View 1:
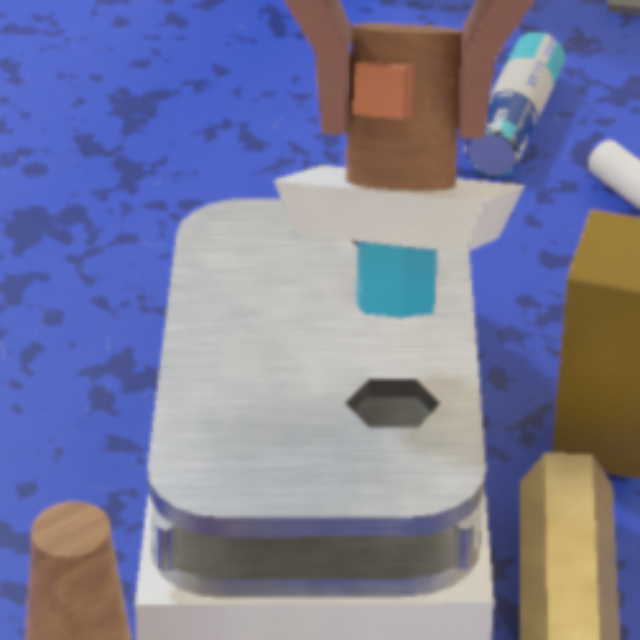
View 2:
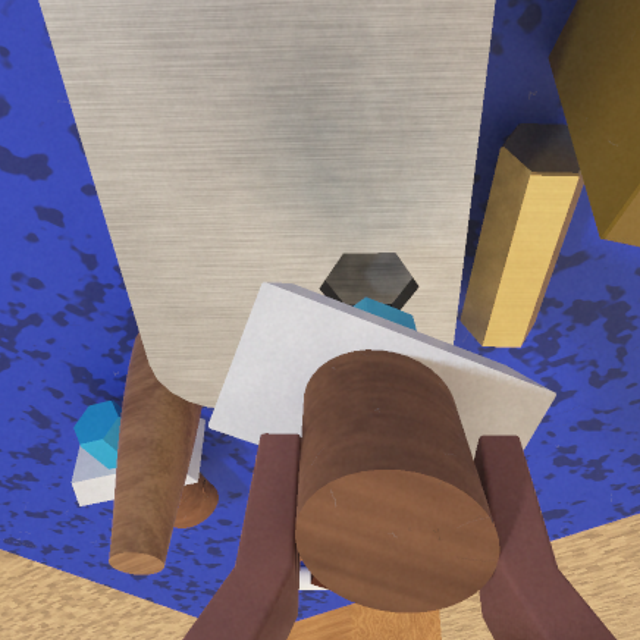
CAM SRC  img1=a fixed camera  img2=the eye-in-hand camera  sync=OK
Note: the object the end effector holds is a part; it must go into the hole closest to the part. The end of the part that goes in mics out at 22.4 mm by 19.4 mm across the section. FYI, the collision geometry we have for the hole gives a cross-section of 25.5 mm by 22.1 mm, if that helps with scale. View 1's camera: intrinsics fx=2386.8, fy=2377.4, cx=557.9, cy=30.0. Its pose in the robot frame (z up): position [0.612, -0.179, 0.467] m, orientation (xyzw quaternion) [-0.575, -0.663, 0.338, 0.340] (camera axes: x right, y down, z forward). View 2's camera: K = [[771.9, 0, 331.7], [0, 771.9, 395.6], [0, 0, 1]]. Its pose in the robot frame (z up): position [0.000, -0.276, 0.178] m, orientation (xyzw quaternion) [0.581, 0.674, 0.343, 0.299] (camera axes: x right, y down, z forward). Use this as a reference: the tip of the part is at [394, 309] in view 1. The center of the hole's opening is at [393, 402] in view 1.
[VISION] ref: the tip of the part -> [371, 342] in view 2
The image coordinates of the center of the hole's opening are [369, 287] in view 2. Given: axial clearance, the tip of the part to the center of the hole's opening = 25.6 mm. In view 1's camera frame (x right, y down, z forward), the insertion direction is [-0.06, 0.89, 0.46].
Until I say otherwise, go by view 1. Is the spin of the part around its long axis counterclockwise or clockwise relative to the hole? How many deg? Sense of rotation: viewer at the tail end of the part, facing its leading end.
clockwise, 24°
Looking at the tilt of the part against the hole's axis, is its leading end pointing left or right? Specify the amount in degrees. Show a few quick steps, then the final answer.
Leading end at [394, 309]
50 mm back along its center line: [402, 120]
If it were straight, that would be at [399, 145]
The difference has a component of 2.2 px right
At about 3.92 px/mm, that's 2.2 / 3.92 = 0.6 mm
Its tail end leans asin(0.6 / 50) = 1° that way, so its leading end points left
=> left, 1°
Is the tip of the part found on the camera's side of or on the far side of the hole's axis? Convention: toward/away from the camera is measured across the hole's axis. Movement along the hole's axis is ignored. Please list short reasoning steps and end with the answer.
View 1: leading end at [394, 309], hole at [393, 402]
View 2: leading end at [371, 342], hole at [369, 287]
Let g be the gap along the axis, d the offset away from view 1's camera, and s the offset to the right in view 1
s ≈ -0.3 mm
In view 1 it looks 24.1 mm out along the axis: 0.8 g + 0.59 d = 24.1
In view 2 it looks 12.2 mm out along the axis: 0.65 g - 0.75 d + 0.05 s = 12.2
Solving: g = 25.7 mm, d = 6.0 mm
=> far side
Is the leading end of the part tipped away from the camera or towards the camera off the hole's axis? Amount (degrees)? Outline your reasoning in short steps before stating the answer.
If it were straight, the part would be seen about 56° from end-on
It's seen about 78° from end-on
Its tail end leans 78 - 56 = 22° away from the camera, so its leading end points towards the camera
=> towards, 22°
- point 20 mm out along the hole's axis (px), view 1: [394, 340]
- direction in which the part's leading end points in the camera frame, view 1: [-0.05, 0.99, 0.09]
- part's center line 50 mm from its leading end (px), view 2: [386, 455]
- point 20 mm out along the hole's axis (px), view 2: [371, 343]
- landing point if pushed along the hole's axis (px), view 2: [368, 269]
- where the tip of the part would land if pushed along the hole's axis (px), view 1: [392, 389]
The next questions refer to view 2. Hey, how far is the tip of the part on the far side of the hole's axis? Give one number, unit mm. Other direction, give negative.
-6.0
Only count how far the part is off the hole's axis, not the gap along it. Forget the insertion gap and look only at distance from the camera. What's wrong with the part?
Too close to the camera.
